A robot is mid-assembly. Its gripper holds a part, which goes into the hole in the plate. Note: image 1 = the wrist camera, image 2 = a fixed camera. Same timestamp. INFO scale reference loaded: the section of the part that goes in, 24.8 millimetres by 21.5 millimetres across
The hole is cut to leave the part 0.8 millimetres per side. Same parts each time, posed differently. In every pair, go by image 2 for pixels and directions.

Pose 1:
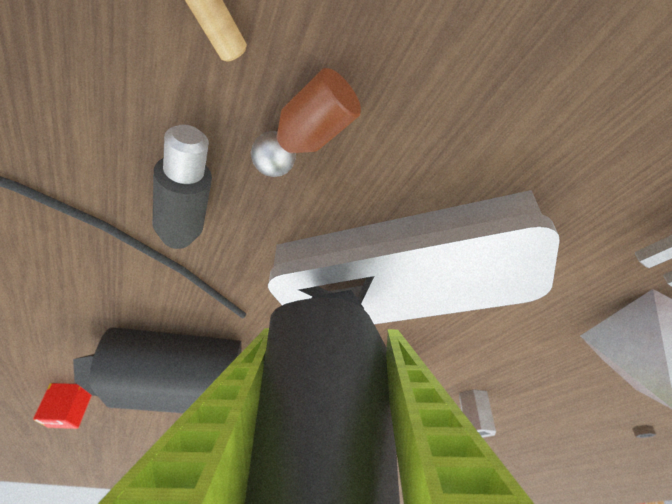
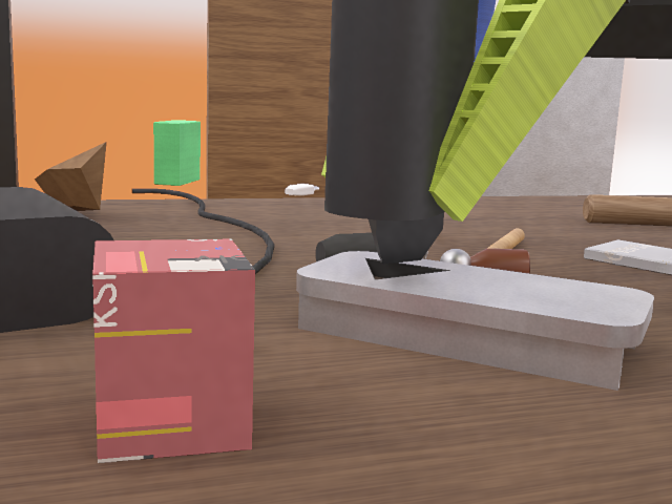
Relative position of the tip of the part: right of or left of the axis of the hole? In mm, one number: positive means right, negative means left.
-1
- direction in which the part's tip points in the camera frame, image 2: [-0.04, 0.98, 0.21]

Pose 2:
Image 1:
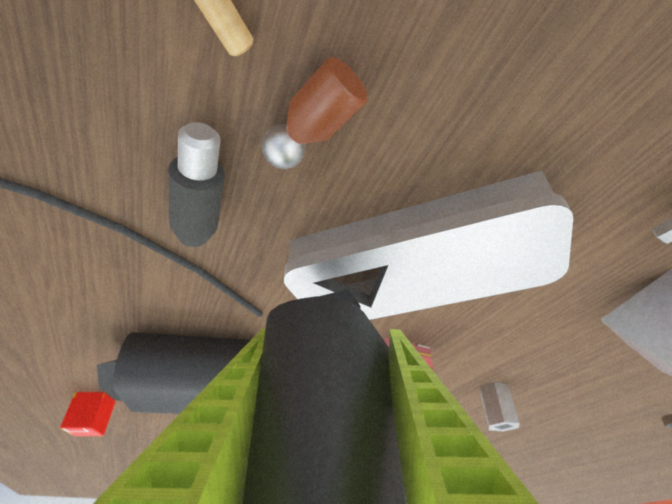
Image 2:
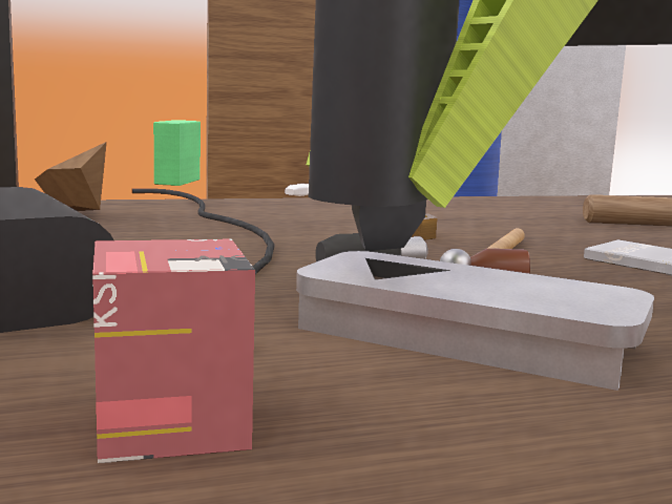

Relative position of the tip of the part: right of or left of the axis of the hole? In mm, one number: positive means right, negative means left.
-6
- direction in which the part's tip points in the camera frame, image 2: [-0.04, 0.98, 0.20]

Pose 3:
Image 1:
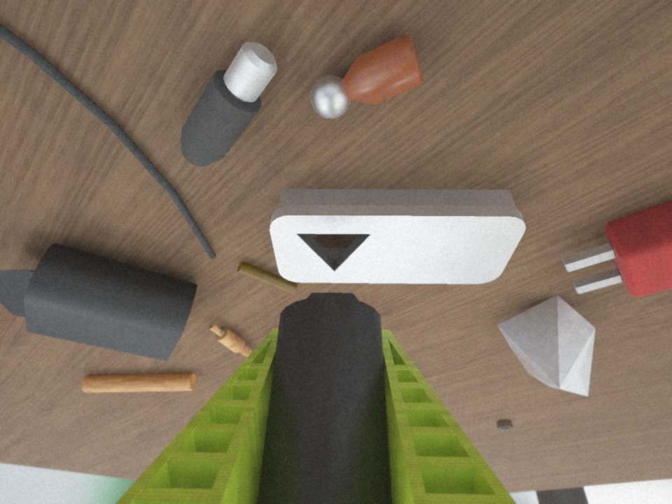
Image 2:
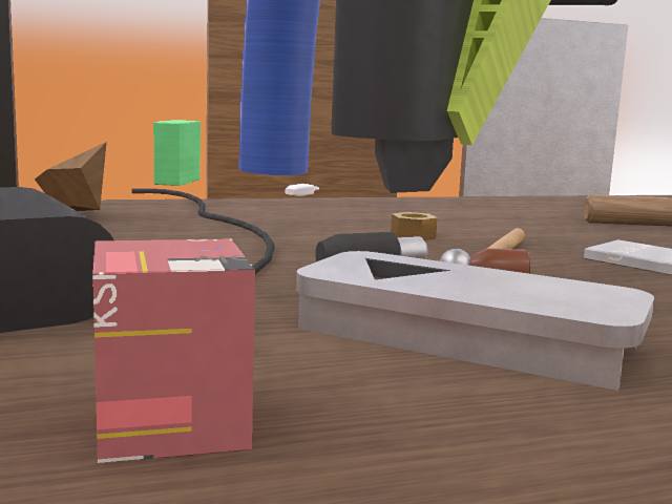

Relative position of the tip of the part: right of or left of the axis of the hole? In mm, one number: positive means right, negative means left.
0
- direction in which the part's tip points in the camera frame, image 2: [-0.04, 0.98, 0.21]

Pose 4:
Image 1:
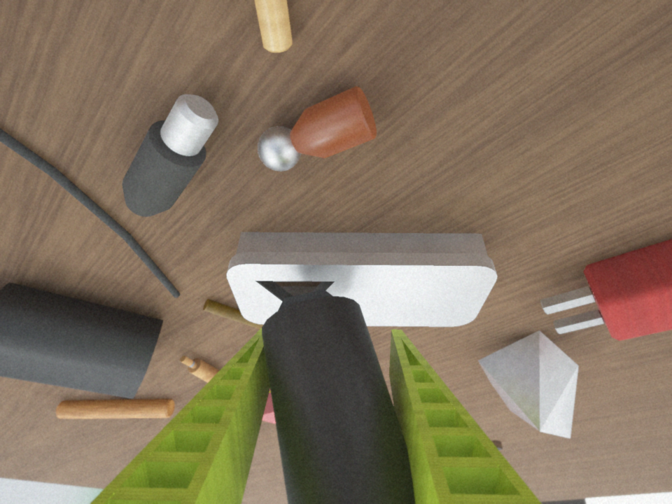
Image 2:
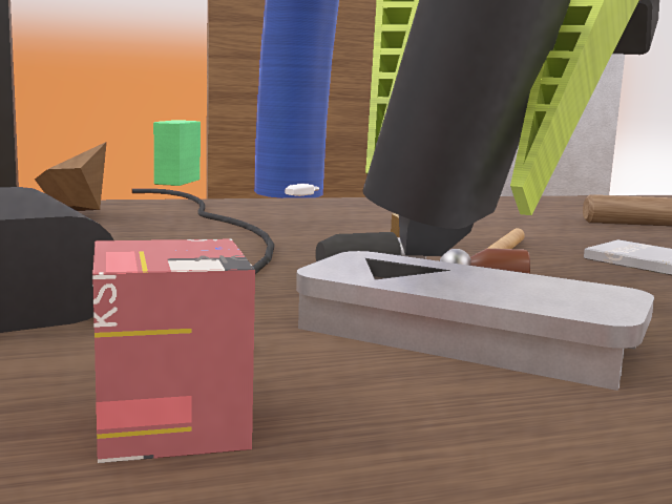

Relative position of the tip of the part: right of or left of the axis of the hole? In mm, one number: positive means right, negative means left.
5
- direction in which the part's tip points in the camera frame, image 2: [-0.26, 0.90, 0.33]

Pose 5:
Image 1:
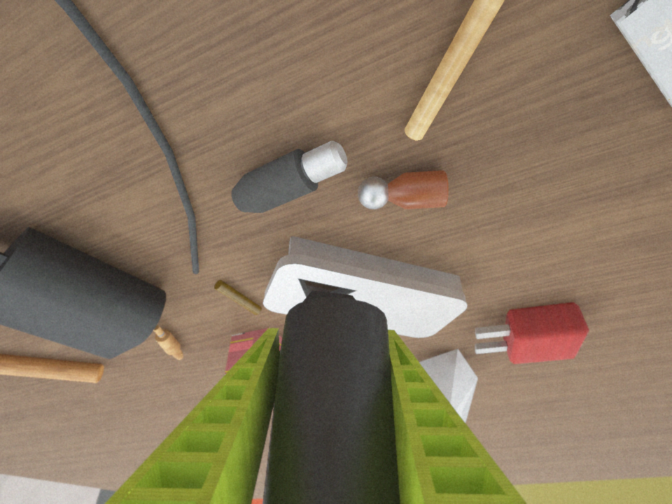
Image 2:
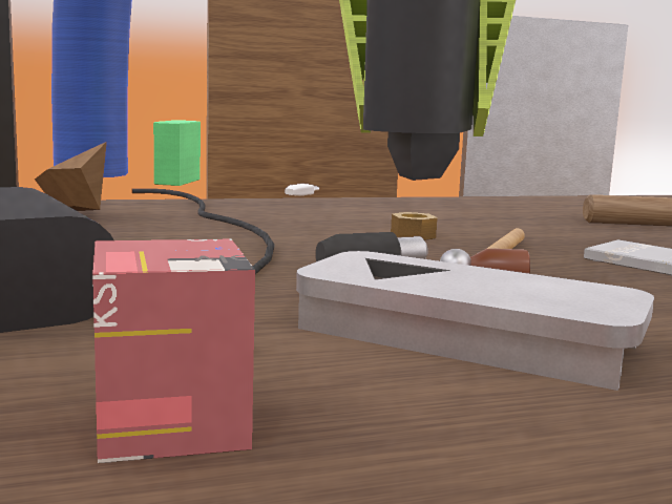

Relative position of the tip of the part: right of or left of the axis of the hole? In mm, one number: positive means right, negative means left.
5
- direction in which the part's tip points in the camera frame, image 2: [-0.03, 0.98, 0.20]
